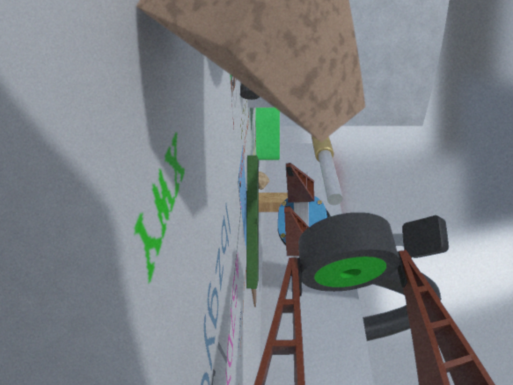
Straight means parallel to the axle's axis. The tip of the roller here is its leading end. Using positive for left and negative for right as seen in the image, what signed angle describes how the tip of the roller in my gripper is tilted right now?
-2°
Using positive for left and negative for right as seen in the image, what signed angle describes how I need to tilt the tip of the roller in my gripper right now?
2°
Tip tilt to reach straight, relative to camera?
9° away from the camera.
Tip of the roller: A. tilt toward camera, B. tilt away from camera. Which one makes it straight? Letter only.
B
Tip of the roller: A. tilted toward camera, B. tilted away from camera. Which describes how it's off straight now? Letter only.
A
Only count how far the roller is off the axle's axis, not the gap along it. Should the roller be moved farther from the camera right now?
Yes
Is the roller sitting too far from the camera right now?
No
